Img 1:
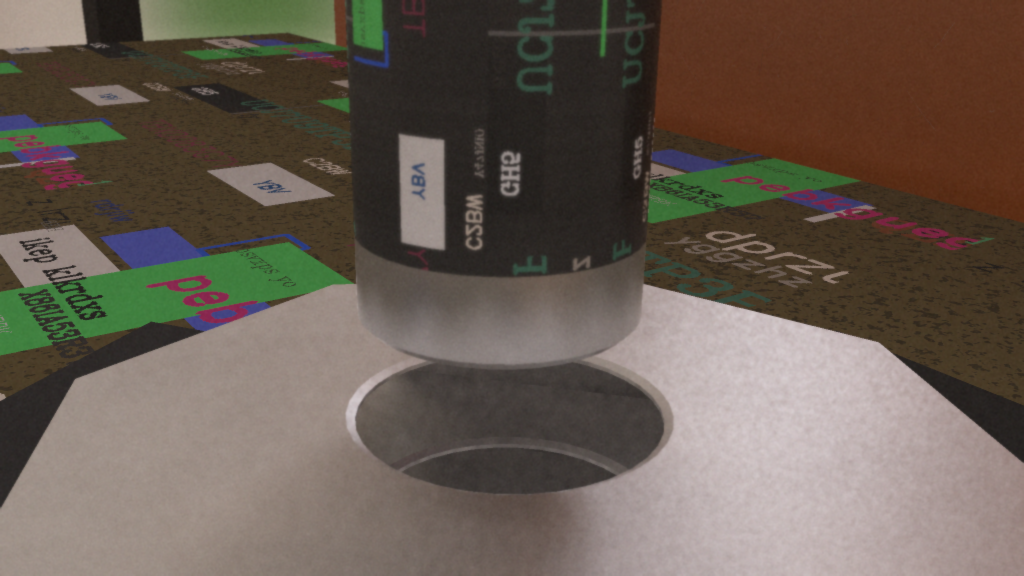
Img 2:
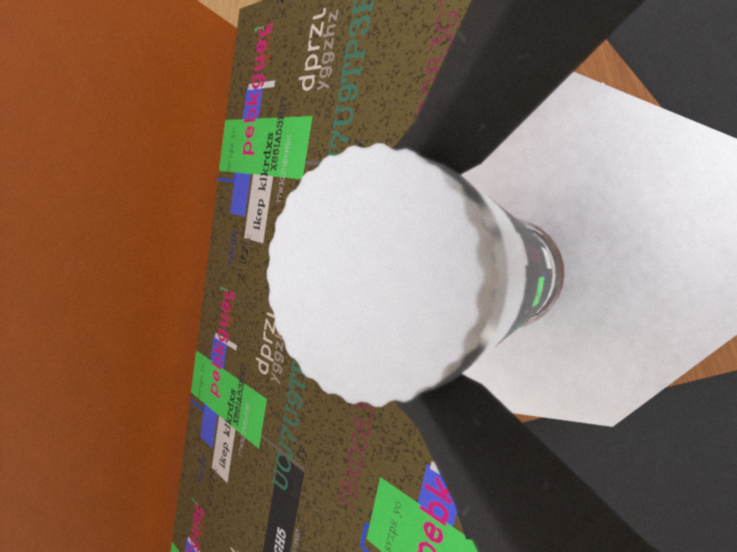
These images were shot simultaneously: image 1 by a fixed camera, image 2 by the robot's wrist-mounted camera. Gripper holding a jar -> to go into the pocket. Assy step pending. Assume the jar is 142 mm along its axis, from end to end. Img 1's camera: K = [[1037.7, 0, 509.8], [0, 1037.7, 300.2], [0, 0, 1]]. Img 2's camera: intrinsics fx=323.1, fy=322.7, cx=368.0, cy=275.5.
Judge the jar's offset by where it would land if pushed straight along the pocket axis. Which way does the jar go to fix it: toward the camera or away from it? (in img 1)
Away from the camera, 2.3 mm.
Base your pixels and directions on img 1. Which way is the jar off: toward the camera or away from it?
Toward the camera, 2.3 mm.
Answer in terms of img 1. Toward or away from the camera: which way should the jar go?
Away from the camera
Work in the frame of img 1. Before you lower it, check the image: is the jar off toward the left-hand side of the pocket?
Yes
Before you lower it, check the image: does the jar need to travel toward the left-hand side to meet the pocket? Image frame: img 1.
No
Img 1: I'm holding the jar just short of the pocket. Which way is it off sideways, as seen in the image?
Left.
